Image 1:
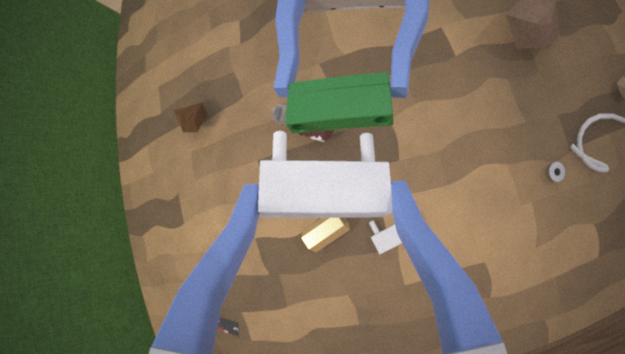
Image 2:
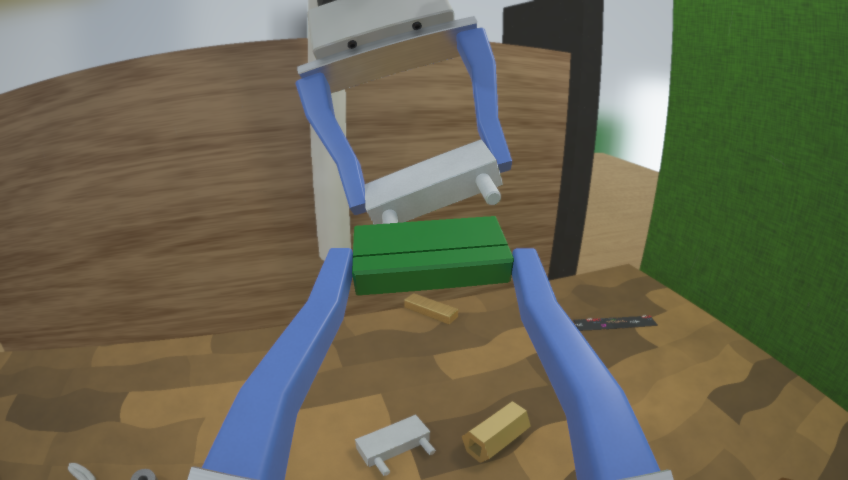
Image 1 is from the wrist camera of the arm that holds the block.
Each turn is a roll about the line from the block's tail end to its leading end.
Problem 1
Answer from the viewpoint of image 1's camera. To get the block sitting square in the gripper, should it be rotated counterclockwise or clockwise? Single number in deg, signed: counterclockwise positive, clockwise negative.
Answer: 6
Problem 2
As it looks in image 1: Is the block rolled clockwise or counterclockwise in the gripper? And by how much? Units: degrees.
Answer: Clockwise, 6°
